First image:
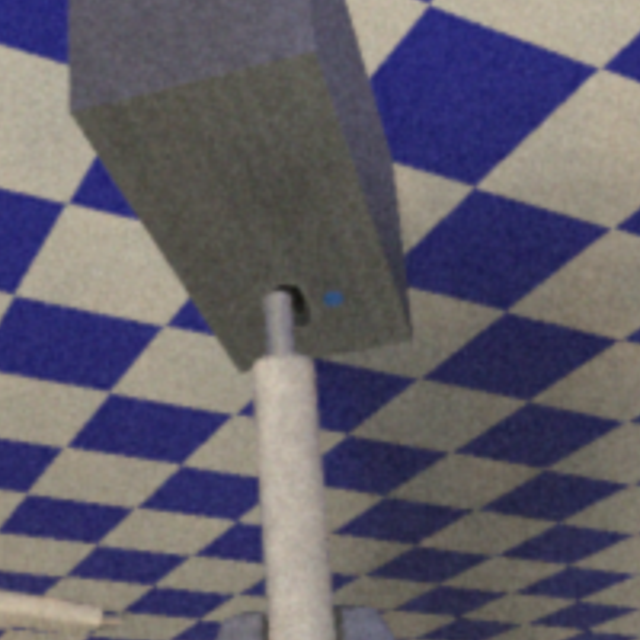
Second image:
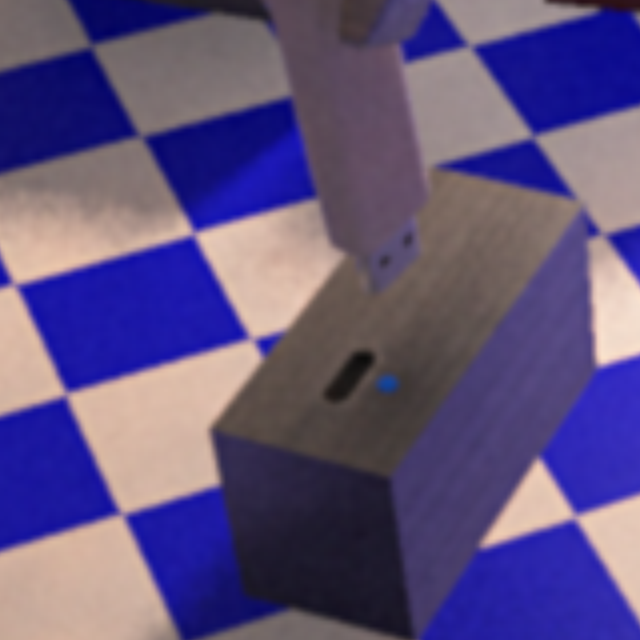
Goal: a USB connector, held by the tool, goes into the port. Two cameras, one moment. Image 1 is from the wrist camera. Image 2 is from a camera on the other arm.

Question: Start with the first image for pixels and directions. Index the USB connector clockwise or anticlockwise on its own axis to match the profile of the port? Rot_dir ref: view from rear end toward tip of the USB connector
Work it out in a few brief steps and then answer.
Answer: Across its tip, its midline runs from (265, 310) to (291, 308)
Matched to the port, that would run from (265, 312) to (290, 307)
So it's rolled about 13° clockwise
Answer: anticlockwise
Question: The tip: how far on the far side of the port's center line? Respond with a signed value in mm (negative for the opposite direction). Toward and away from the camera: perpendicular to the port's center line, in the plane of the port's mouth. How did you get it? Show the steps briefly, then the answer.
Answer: The first image: tip at (278, 309), port at (293, 305)
The second image: tip at (392, 270), port at (349, 376)
Let g be the gap along the axis, d the offset away from the first image's camera, and s the offset to the right in the first image
s ≈ -1.6 mm
In the first image it looks 0.3 mm out along the axis: 0.86 g + 0.52 d = 0.3
In the second image it looks 10.0 mm out along the axis: 0.77 g - 0.45 d - 0.46 s = 10.0
Solving: g = 6.3 mm, d = -9.8 mm
Answer: -9.8
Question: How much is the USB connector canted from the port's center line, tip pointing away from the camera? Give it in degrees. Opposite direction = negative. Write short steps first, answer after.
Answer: If it were straight, the USB connector would be seen about 59° from end-on
It's seen about 65° from end-on
Its rear end leans 65 - 59 = 6° further from the camera, so its tip points nearer to the camera
Answer: -6
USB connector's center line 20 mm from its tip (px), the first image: (293, 512)
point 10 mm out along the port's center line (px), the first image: (300, 391)
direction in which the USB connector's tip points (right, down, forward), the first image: [-0.06, -0.97, 0.25]
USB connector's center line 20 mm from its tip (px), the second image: (357, 117)
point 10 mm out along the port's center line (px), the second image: (337, 298)
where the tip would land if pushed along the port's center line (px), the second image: (399, 319)
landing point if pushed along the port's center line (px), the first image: (274, 252)
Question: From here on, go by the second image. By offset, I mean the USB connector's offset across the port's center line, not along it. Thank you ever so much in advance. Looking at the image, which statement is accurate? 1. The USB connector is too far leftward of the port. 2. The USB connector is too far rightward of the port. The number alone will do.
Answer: 2
